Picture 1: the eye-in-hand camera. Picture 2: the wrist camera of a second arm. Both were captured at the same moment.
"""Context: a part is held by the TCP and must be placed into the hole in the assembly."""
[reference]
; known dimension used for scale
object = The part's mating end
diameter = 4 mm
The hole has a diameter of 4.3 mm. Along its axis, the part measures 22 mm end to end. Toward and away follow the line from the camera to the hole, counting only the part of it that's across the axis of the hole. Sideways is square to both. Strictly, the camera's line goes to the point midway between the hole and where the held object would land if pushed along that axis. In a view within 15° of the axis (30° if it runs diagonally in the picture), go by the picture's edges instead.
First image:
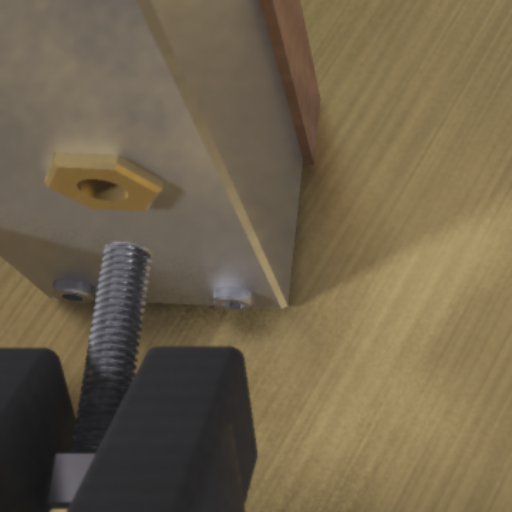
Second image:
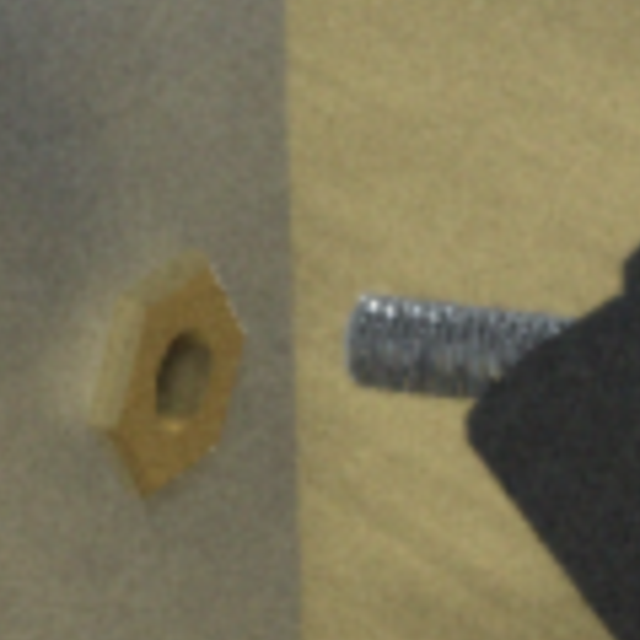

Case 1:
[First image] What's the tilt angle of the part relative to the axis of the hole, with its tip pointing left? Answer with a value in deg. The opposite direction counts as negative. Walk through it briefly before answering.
Tip at (128, 251)
10 mm back along its center line: (111, 362)
If it were straight, that would be at (109, 366)
The difference has a component of 1.3 px right
At about 13.28 px/mm, that's 1.3 / 13.28 = 0.1 mm
Its back end leans asin(0.1 / 10) = 1° that way, so its tip points left
Answer: 1

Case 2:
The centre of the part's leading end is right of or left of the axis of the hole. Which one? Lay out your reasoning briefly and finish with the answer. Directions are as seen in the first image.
Tip at (128, 251), hole at (102, 190)
Gap along the axis ≈ 6.4 mm
Pushed straight in, it lands at (139, 183)
Its miss has a component of 35.2 px right
Scale that way ≈ 12.29 px/mm
Offset = 35.2 / 12.29 = 2.9 mm
Answer: Right

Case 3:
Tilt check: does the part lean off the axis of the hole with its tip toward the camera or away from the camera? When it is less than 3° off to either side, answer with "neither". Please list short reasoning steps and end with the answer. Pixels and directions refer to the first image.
If it were straight, the part would be seen about 70° from end-on
It's seen about 63° from end-on
Its back end leans 70 - 63 = 7° toward the camera, so its tip points away from the camera
Answer: Away

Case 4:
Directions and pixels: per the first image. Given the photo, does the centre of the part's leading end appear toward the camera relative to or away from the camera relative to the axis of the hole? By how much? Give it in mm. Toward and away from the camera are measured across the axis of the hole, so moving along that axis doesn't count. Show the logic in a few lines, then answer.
The first image: tip at (128, 251), hole at (102, 190)
The second image: tip at (364, 340), hole at (183, 378)
Let g be the gap along the axis, d the offset away from the first image's camera, and s the offset to the right in the first image
s ≈ 2.9 mm
In the first image it looks 4.6 mm out along the axis: 0.92 g + 0.4 d - 0.01 s = 4.6
In the second image it looks -3.4 mm across the axis (down is positive): 0.99 d - 0.17 s = -3.4
Solving: g = 6.3 mm, d = -2.9 mm
Answer: Toward, 2.9 mm
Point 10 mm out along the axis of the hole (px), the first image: (83, 297)
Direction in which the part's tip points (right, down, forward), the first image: [-0.01, -0.91, 0.41]
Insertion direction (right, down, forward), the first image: [0.04, -0.95, 0.32]
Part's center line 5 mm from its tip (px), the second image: (475, 353)
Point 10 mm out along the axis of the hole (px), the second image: (397, 434)
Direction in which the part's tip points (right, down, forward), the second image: [-0.92, -0.14, 0.37]
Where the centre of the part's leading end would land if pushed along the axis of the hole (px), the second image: (231, 306)

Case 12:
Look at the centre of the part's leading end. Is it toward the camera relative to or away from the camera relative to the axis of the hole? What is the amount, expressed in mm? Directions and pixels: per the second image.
Away, 2.4 mm

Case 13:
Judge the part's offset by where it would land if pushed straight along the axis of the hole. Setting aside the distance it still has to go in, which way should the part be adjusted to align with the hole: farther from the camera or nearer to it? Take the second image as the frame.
Nearer
